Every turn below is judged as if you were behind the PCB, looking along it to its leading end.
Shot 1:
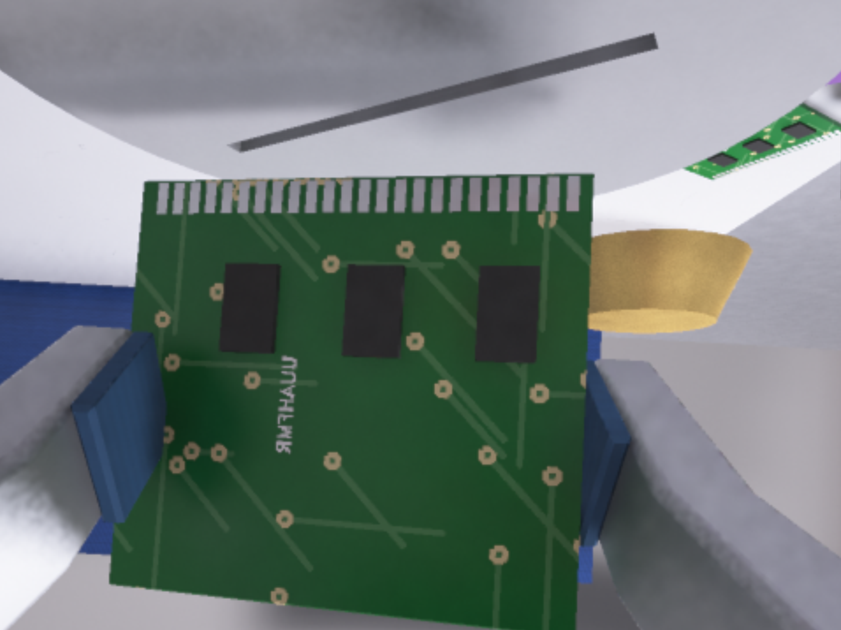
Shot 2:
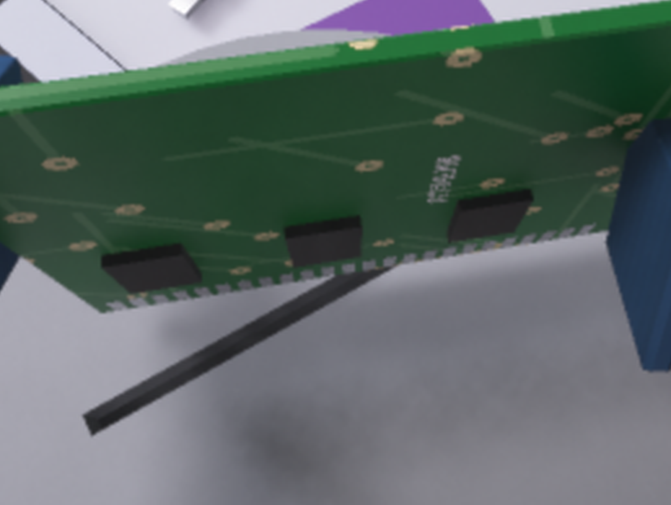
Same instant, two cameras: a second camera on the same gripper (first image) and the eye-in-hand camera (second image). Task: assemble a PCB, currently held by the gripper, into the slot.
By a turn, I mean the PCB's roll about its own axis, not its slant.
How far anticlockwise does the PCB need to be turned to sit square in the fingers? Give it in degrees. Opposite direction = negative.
-13
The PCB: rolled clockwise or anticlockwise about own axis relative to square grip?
Anticlockwise
